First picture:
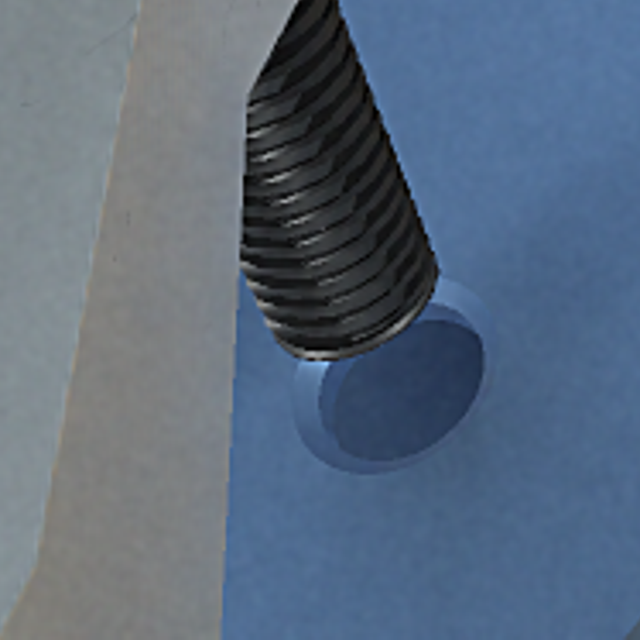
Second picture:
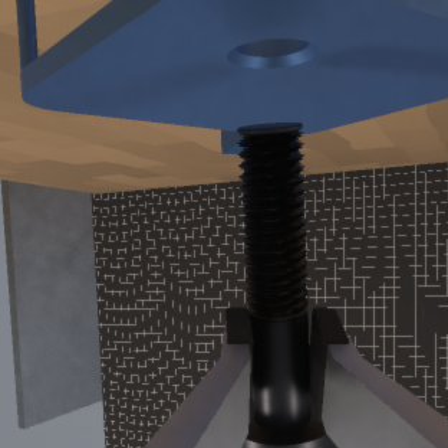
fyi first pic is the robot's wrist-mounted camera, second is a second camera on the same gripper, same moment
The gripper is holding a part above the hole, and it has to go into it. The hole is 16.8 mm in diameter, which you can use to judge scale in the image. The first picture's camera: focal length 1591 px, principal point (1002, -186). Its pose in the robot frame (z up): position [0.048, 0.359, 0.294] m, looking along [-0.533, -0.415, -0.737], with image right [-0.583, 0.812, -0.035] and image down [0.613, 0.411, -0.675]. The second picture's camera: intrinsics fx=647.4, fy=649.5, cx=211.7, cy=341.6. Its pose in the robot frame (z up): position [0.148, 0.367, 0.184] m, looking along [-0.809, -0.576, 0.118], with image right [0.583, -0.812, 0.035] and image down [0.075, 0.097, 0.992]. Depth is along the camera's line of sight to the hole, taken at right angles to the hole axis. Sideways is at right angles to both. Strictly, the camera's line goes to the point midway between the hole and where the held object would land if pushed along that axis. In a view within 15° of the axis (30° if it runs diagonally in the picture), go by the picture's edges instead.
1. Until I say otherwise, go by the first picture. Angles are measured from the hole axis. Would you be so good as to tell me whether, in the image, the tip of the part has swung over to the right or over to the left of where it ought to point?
It has swung 9° over to the left.
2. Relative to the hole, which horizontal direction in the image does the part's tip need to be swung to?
Right
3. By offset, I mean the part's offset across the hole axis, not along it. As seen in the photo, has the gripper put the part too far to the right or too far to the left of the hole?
It has put it too far to the right.
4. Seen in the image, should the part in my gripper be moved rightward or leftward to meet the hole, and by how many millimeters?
Leftward, 1.0 mm
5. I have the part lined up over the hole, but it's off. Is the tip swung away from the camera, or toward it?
Toward the camera.
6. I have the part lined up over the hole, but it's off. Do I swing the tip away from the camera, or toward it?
Away from the camera.
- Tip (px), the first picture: (356, 298)
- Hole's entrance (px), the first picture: (396, 370)
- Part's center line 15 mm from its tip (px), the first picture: (308, 185)
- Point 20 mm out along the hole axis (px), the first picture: (328, 280)
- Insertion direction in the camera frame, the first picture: [0.04, 0.68, 0.74]
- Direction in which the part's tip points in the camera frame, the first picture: [0.08, 0.84, 0.53]
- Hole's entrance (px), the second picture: (272, 54)
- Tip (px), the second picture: (269, 125)
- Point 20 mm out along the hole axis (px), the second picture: (274, 145)
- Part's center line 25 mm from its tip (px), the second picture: (274, 232)
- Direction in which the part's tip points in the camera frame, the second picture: [-0.08, -0.92, -0.37]
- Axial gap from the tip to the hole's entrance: 15.4 mm
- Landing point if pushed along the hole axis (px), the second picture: (268, 55)
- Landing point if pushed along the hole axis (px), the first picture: (407, 366)
